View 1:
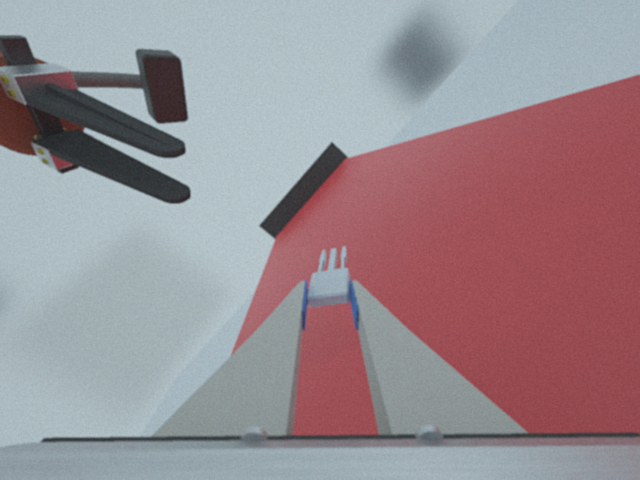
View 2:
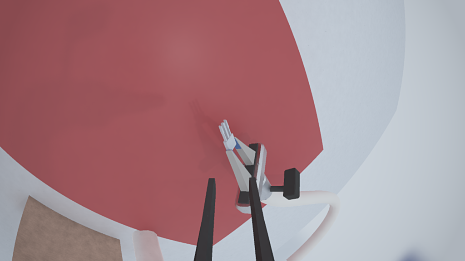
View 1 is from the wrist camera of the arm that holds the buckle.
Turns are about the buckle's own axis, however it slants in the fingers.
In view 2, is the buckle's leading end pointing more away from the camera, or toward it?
Toward

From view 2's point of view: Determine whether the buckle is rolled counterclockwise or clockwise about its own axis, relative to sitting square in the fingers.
Clockwise

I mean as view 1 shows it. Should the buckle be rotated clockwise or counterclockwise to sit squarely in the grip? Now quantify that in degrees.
14° clockwise
